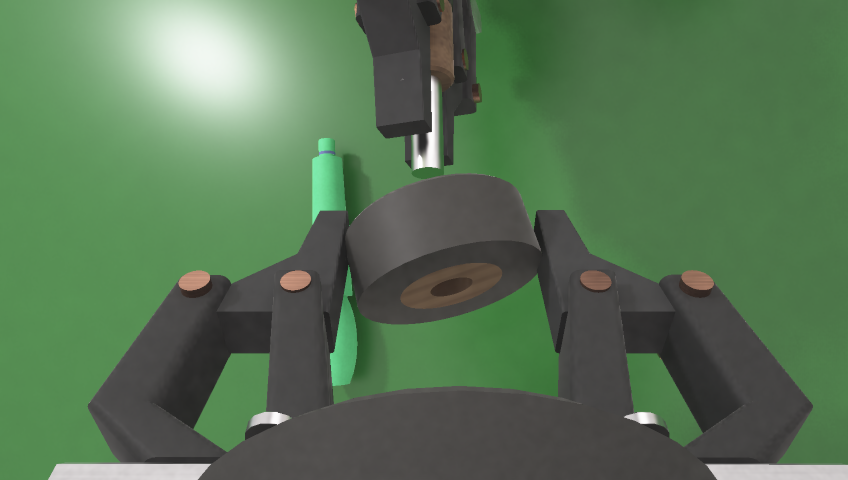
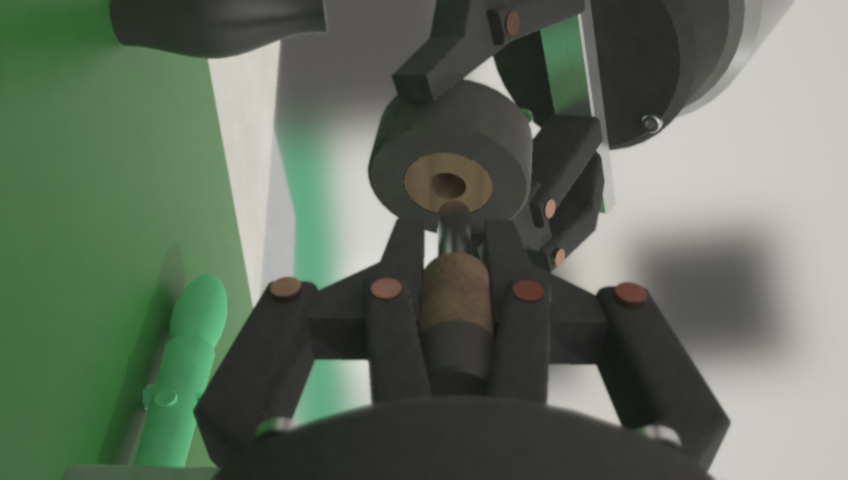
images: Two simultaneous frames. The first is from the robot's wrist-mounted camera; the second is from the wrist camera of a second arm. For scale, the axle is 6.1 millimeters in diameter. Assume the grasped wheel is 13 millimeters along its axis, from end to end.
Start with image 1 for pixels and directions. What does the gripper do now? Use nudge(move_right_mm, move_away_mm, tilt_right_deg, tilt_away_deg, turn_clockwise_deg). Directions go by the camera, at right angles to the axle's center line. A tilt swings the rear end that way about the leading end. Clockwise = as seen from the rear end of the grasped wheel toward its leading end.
nudge(-0.8, -1.1, -13, 11, 0)
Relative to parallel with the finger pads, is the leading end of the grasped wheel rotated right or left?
left
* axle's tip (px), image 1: (427, 173)
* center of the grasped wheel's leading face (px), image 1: (433, 223)
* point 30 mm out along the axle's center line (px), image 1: (430, 333)
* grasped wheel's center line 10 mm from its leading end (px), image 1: (446, 271)
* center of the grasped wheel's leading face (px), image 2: (447, 186)
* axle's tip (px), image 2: (453, 213)
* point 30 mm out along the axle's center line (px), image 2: (452, 142)
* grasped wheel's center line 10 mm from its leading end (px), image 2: (452, 152)
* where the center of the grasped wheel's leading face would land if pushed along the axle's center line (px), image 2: (447, 211)
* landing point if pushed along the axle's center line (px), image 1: (432, 175)
